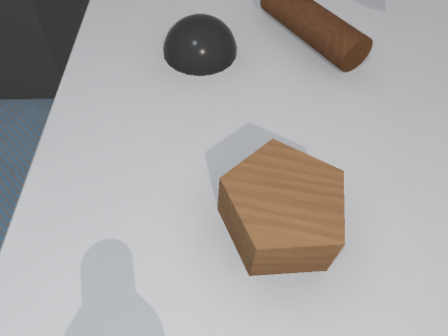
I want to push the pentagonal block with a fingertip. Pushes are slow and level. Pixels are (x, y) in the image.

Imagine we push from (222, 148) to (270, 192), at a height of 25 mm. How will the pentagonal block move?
It slides along with almost no turn.
